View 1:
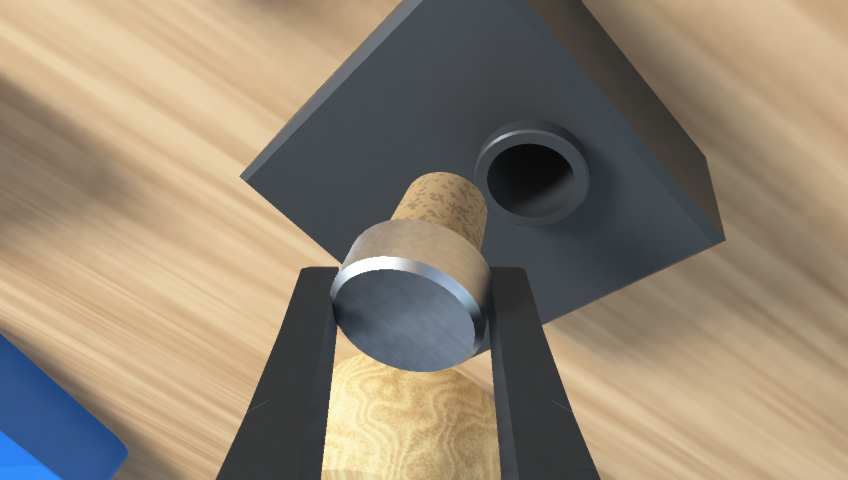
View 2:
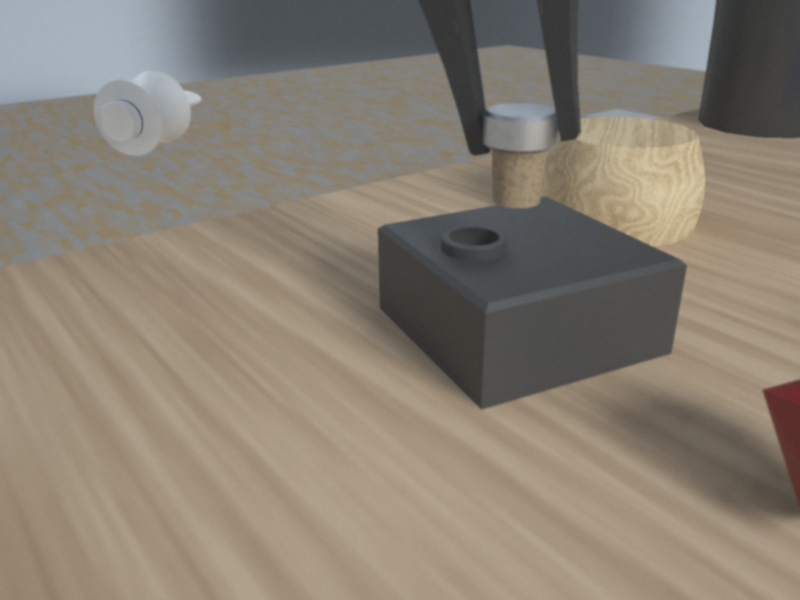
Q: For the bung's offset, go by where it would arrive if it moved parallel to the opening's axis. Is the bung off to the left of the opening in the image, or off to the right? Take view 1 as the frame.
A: It's off to the left.

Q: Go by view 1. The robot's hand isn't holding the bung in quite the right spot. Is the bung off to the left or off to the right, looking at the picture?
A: It's off to the left.

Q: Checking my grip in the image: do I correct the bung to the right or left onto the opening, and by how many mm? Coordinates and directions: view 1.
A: Right, 12.1 mm
